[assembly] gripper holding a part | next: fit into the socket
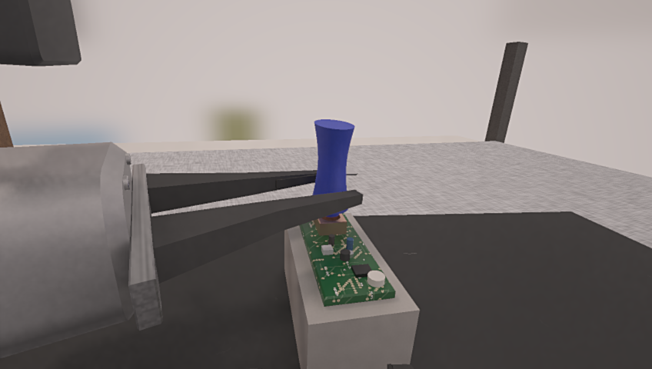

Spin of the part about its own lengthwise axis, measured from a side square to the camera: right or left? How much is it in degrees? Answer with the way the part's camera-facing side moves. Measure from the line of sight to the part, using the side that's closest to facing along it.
15° right
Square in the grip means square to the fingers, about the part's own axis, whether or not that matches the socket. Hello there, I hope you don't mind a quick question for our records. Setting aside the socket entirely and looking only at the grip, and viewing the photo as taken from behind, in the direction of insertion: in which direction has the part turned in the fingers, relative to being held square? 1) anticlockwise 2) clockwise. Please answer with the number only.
2
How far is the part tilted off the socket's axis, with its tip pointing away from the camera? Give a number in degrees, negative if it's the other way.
0
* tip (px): (329, 211)
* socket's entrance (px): (329, 214)
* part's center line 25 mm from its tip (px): (331, 170)
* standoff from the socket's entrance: 2.0 mm
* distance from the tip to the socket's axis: 0.2 mm
